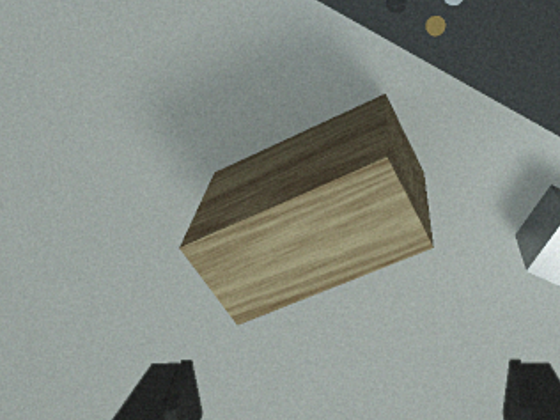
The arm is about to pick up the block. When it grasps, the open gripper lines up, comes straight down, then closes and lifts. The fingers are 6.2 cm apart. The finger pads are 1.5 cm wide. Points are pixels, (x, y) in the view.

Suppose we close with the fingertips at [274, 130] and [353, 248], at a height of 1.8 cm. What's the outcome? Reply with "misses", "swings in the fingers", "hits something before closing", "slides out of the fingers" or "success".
success
